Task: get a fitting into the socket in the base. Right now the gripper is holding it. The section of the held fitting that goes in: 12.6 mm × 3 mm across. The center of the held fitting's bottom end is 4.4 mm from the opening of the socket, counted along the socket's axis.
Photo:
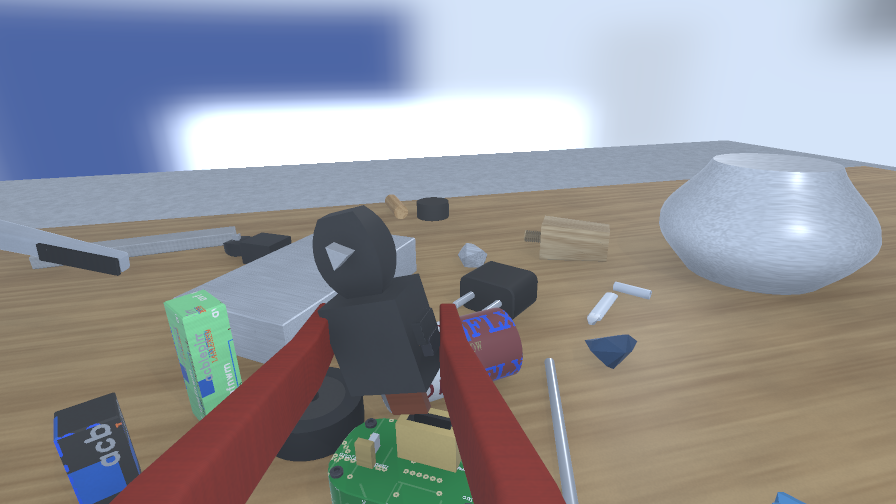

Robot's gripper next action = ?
Tilt the fitting's top 15 degrees to the right and 6 degrees nearer to the camera, pivoting on its leading end. Shift the fitting 5.8 mm to the right and 1.0 mm further from the camera. Then guide it straight in.
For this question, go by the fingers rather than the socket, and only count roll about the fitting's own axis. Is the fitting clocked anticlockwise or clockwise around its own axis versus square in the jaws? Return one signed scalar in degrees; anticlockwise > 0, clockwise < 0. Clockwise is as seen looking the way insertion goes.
-20
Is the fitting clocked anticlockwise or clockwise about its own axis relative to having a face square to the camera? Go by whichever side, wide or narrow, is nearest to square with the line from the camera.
Clockwise
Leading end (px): (412, 411)
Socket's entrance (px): (430, 419)
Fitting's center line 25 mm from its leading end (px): (387, 342)
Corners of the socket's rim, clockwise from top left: (413, 411), (452, 420), (448, 428), (409, 418)
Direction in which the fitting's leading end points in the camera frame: [0.28, 0.92, 0.27]
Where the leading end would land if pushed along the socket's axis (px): (412, 422)
